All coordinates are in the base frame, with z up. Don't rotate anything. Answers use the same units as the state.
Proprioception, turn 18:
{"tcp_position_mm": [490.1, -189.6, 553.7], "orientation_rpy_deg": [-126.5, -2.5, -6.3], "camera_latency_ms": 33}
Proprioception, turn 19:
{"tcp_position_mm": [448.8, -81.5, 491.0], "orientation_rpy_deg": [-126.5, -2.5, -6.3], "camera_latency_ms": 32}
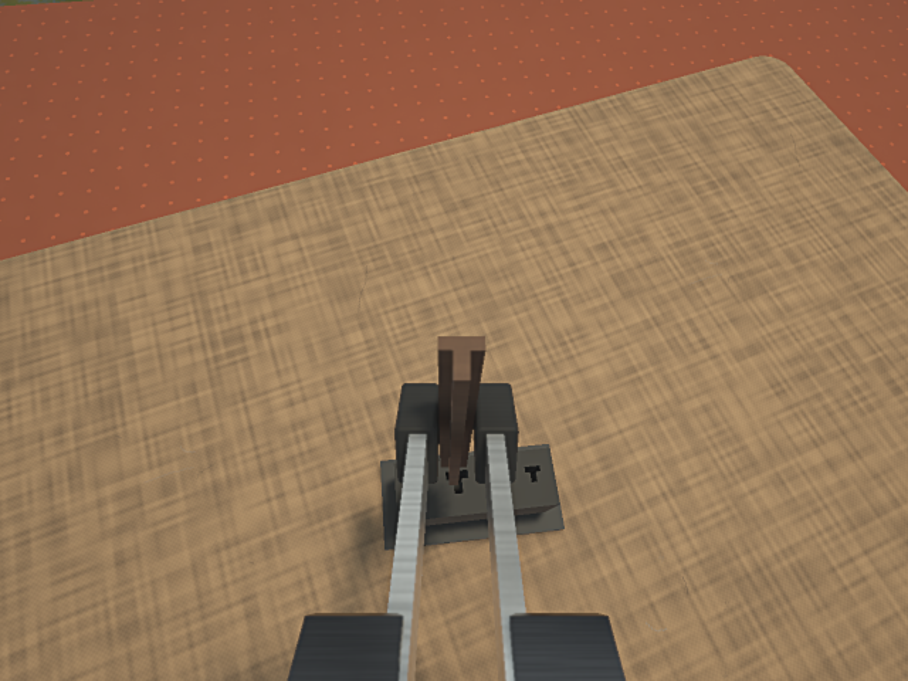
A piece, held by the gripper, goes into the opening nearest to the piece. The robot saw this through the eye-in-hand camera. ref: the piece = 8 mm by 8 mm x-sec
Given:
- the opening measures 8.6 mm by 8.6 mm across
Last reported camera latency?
32 ms
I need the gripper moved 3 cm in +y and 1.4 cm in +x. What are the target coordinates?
[462.8, -51.5, 491.0]
